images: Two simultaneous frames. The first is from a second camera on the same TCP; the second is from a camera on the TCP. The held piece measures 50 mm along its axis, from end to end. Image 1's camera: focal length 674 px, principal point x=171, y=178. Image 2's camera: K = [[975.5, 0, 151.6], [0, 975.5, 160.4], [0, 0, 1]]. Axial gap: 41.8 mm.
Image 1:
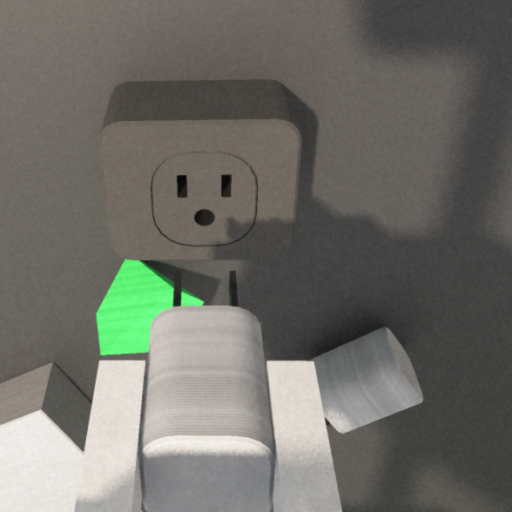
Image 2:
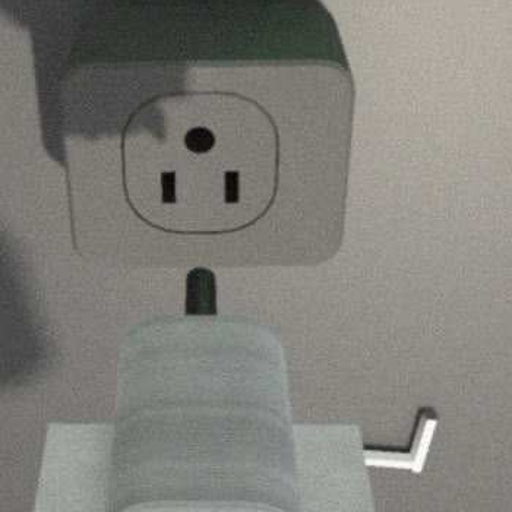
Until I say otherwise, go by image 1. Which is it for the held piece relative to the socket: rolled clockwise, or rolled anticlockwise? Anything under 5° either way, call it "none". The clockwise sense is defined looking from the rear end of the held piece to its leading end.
none
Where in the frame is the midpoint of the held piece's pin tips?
x=205, y=296
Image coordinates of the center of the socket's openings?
x=204, y=201
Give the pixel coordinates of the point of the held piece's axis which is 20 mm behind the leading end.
x=205, y=360
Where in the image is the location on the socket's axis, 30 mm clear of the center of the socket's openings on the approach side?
x=204, y=266
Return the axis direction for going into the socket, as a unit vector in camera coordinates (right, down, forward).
[0.04, -0.53, 0.85]
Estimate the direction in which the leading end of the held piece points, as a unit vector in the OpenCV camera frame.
[0.04, -0.53, 0.85]
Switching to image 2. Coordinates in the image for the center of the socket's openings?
x=199, y=165
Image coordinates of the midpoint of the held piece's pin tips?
x=201, y=305
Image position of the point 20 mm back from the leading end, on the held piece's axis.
x=202, y=396
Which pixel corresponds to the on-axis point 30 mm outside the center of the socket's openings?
x=200, y=258
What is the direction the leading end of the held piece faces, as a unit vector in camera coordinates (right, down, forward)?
[0.04, -0.53, 0.85]
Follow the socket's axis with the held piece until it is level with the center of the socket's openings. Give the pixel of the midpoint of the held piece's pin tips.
x=199, y=168
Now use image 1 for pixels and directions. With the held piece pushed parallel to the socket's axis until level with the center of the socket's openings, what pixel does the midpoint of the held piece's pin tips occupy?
x=204, y=199
